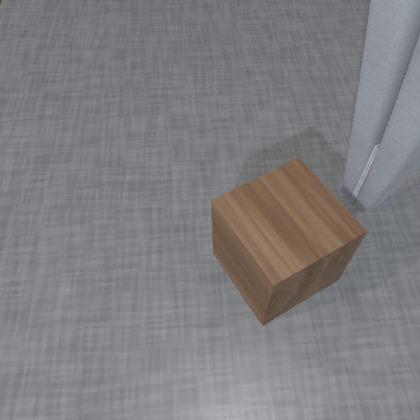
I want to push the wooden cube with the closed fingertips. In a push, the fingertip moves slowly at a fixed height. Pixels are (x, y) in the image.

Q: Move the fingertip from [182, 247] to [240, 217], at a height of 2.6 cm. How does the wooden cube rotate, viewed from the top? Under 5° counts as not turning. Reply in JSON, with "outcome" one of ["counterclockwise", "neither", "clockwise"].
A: {"outcome": "clockwise"}
